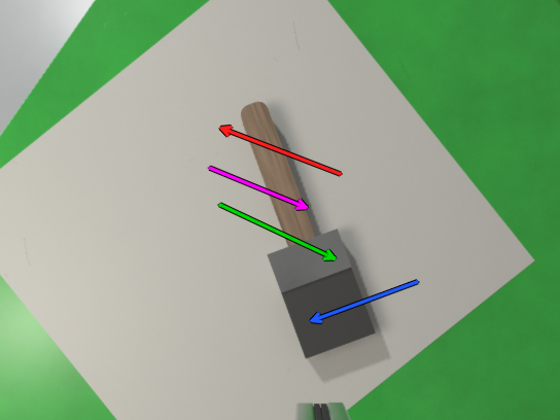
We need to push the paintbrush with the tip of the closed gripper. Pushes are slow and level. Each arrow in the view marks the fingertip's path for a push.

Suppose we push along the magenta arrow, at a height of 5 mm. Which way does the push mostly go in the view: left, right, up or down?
right

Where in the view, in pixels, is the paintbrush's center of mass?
(304, 248)

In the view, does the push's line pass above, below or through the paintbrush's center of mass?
Above it

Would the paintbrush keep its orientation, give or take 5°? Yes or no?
No
